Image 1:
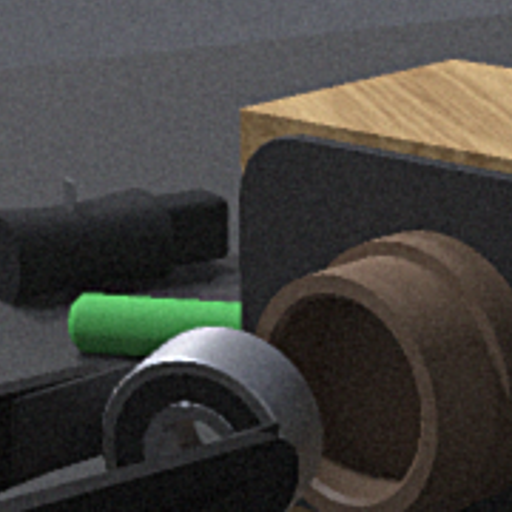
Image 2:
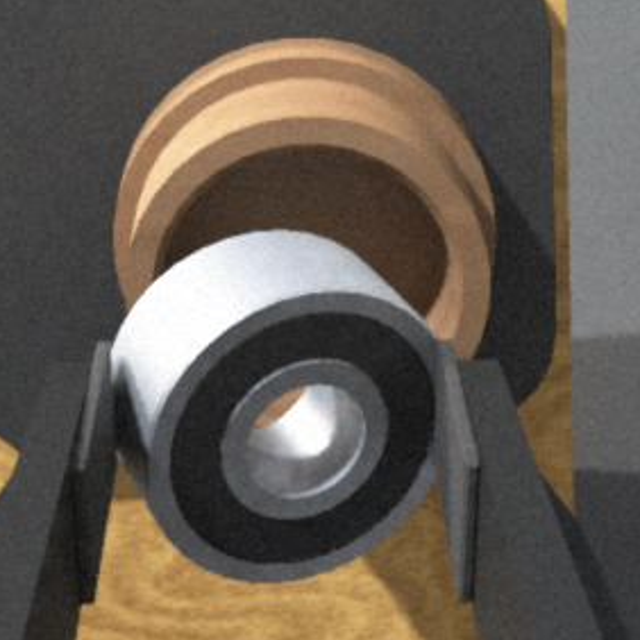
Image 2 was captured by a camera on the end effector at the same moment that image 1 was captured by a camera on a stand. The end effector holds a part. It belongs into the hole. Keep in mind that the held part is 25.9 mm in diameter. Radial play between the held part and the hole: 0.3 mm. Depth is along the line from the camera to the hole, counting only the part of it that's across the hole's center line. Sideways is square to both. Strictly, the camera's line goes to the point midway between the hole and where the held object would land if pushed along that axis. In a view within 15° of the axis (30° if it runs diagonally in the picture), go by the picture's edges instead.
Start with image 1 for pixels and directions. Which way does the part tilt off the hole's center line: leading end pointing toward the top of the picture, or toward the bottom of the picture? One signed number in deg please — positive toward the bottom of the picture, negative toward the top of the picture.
-13
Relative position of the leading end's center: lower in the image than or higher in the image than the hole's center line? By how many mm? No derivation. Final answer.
Higher, 1.6 mm
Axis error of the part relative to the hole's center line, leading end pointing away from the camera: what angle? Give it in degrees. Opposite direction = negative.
+17
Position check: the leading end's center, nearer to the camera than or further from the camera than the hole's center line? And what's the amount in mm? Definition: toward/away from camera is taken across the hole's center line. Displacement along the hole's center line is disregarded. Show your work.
Image 1: leading end at (229, 423), hole at (340, 399)
Image 2: leading end at (255, 377), hole at (307, 292)
Let g be the gap along the axis, d the offset away from image 1's camera, and s the offset downward in image 1
s ≈ -1.6 mm
In image 1 it looks 14.5 mm out along the axis: 0.71 g + 0.7 d = 14.5
In image 2 it looks -4.7 mm across the axis (right is positive): -0.9 d + 0.44 s = -4.7
Solving: g = 16.0 mm, d = 4.4 mm
Final answer: Further, 4.4 mm
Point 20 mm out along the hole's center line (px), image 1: (233, 435)
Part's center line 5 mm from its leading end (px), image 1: (213, 438)
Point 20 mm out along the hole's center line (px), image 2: (313, 389)
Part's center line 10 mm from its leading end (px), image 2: (301, 435)
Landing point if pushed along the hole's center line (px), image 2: (256, 300)
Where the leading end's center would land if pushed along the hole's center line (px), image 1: (314, 394)
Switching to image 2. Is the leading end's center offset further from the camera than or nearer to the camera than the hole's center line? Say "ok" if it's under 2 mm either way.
ok
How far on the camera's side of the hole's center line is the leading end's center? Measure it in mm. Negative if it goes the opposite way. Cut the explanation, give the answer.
-0.7
